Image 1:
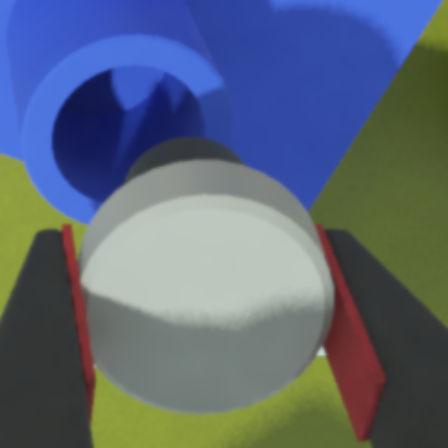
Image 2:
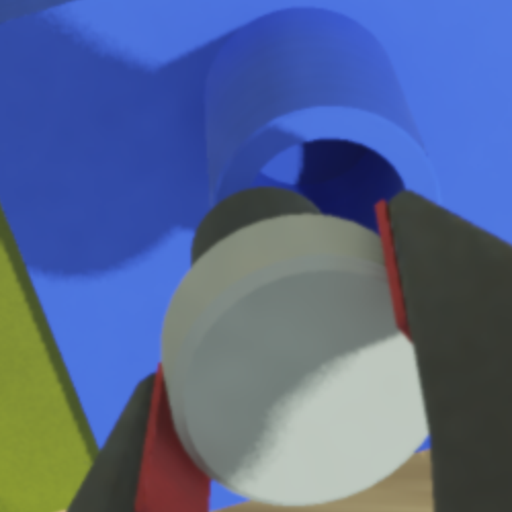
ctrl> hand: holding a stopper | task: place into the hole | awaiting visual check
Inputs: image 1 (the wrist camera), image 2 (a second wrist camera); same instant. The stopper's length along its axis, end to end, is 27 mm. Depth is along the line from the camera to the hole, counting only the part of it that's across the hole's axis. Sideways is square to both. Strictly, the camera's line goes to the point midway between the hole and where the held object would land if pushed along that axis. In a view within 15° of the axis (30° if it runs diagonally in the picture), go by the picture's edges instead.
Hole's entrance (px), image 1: (127, 137)
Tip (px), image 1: (187, 196)
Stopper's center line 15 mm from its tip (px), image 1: (195, 257)
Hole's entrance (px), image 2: (326, 214)
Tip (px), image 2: (261, 252)
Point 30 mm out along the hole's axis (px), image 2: (361, 368)
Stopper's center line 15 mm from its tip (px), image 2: (288, 322)
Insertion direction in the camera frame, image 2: [-0.07, -0.35, 0.94]
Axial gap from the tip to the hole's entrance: 6.9 mm
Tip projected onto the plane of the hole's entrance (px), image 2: (257, 221)
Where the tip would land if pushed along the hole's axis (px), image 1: (177, 169)
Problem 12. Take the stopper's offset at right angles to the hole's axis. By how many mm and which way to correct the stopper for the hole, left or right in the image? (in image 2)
7.5 mm right
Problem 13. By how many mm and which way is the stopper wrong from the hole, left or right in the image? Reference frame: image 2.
7.5 mm left
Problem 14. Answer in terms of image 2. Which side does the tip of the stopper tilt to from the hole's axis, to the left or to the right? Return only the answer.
Left
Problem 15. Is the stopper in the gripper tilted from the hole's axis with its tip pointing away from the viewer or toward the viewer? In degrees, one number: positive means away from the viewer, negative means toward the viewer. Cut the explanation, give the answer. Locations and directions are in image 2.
+1
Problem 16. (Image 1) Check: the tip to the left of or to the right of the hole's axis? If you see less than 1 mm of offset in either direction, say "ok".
Right
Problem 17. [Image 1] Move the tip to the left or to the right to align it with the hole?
Left
